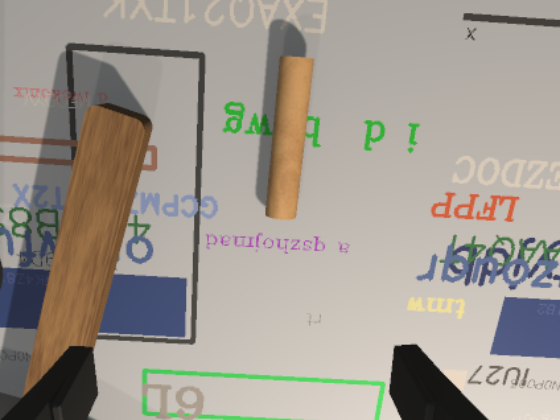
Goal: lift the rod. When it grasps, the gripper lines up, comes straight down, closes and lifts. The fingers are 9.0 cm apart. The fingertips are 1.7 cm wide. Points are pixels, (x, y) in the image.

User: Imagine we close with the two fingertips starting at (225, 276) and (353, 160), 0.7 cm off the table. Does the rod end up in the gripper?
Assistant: No
